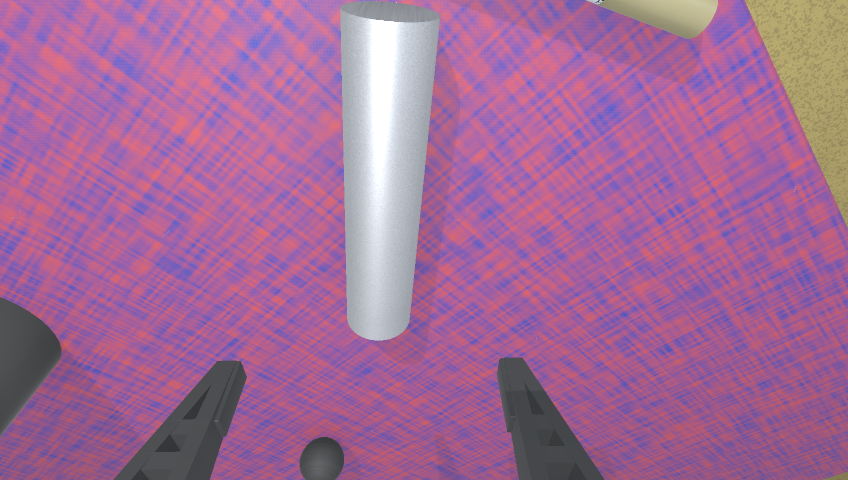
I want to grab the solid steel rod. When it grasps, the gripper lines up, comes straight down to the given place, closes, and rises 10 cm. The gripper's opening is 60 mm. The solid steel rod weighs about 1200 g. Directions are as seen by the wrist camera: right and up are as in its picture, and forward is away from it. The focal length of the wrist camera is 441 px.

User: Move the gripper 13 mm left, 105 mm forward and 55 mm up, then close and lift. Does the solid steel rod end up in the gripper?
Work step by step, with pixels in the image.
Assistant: Open fingertips: (307, 188) and (433, 188)
Their height above the table: 8 mm
Way in: clear.
The fingers overlap it by 27 mm from their tips.
Width at the pads: 34 mm
Once gripped, the pads press on it head-on.
Weight: about 1200 g
Center of mass: (383, 198), 1 mm horizontally from the middle of where it's gripped
The pads can hold that.
Answer: Yes.
